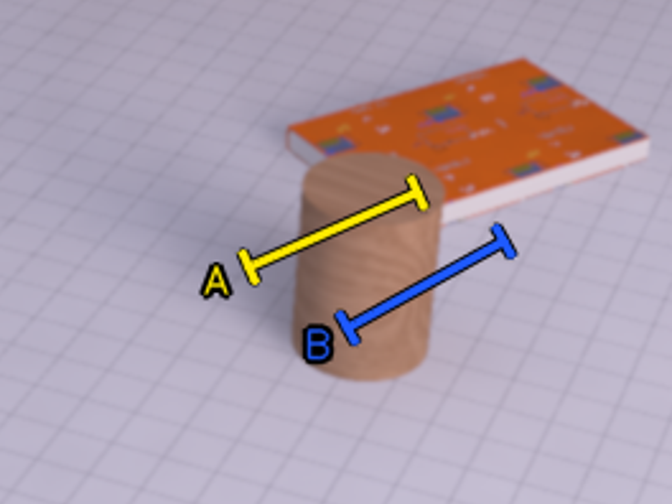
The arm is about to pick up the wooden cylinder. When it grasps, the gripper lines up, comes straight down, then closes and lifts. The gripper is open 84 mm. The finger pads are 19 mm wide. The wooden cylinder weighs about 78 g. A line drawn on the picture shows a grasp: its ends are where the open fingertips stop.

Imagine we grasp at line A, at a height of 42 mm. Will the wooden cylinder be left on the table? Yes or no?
No
